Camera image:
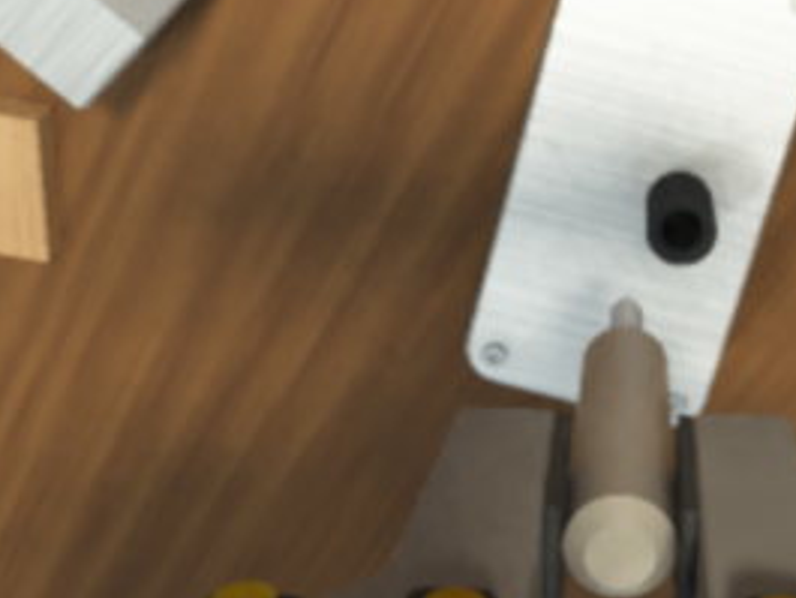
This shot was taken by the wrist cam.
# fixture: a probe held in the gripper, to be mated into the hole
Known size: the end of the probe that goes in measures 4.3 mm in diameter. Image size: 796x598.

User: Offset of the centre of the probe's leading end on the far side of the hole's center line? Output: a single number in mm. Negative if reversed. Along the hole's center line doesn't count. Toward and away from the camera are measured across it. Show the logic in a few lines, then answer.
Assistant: Leading end at (626, 297), hole at (681, 232)
Gap along the axis ≈ 36.8 mm
Pushed straight in, it lands at (628, 221)
Its miss has a component of 13.0 px to the near side
Scale that way ≈ 5.89 px/mm
Offset = 13.0 / 5.89 = 2.2 mm
Final answer: -2.2

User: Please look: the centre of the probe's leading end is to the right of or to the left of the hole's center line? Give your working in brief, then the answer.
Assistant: Leading end at (626, 297), hole at (681, 232)
Gap along the axis ≈ 36.8 mm
Pushed straight in, it lands at (628, 221)
Its miss has a component of 52.4 px left
Scale that way ≈ 6.16 px/mm
Offset = 52.4 / 6.16 = 8.5 mm
Final answer: left

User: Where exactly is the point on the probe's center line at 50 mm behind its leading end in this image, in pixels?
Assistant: (622, 457)

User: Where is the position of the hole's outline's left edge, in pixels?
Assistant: (659, 233)

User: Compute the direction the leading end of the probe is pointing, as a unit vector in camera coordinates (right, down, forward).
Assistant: [0.01, -0.28, 0.96]

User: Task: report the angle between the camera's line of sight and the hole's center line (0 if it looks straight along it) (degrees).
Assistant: 17°

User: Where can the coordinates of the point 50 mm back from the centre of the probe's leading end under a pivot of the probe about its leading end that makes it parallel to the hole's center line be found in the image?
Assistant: (622, 457)

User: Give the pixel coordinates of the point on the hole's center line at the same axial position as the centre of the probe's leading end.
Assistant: (689, 310)
